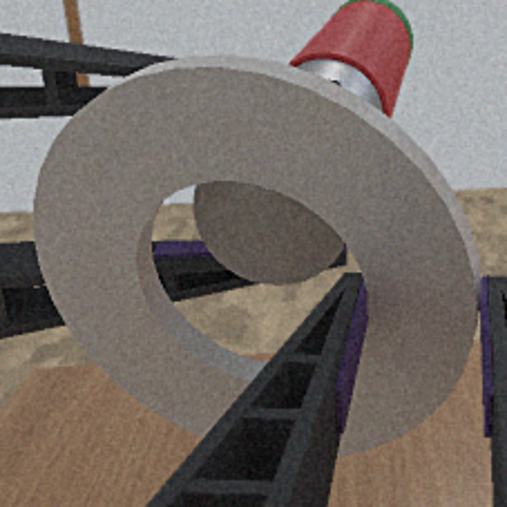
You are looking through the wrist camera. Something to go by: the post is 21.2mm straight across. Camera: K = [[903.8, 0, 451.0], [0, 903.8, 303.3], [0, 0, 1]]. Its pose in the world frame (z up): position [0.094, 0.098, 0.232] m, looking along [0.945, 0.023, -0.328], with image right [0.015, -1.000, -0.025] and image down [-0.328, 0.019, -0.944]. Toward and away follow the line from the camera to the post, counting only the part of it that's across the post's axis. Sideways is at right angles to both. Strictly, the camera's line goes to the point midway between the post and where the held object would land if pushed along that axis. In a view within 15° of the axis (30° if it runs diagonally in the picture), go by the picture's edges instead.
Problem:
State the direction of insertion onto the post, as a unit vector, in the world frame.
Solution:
[0.99, 0.00, 0.11]

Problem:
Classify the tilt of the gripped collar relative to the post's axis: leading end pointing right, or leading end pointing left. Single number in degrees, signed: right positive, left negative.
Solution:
3

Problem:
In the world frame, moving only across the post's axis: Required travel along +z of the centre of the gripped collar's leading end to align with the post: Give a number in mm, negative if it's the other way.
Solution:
5.0

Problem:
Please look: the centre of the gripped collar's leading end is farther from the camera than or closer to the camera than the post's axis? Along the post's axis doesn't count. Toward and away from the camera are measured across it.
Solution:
Farther

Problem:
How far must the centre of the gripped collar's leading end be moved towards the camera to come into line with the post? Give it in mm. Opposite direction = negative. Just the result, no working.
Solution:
4.4

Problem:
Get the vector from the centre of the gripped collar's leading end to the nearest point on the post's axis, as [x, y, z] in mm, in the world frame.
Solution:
[-0.5, -0.2, 5.0]

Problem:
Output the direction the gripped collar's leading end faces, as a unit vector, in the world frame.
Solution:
[0.96, -0.16, 0.25]

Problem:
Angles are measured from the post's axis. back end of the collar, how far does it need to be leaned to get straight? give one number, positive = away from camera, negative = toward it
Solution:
-12°

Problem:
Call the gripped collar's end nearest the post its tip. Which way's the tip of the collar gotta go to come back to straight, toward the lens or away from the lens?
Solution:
Away
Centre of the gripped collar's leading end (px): (262, 271)
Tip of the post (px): (271, 213)
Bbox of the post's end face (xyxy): [193, 137, 349, 285]
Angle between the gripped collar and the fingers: 12°
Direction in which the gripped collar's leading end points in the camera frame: [0.17, -0.55, 0.82]
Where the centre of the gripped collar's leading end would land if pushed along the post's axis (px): (274, 248)
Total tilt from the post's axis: 12°
